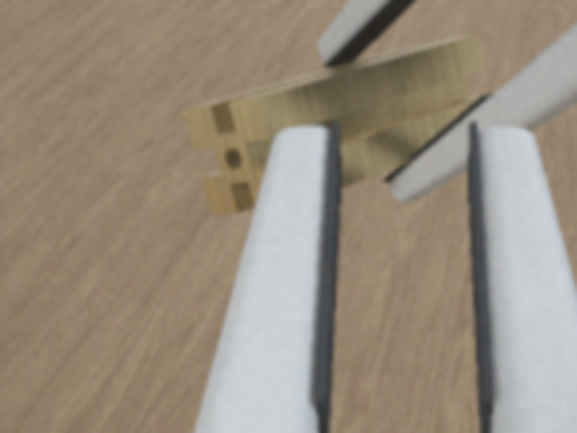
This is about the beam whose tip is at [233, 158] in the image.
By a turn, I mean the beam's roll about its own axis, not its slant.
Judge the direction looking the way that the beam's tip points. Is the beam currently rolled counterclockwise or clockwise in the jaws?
counterclockwise
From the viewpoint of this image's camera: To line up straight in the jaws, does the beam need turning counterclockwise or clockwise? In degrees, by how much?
26 degrees counterclockwise
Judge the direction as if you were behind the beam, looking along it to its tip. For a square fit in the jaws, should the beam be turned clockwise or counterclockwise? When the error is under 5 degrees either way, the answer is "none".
clockwise
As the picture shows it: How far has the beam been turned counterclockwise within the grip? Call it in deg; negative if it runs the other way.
-26
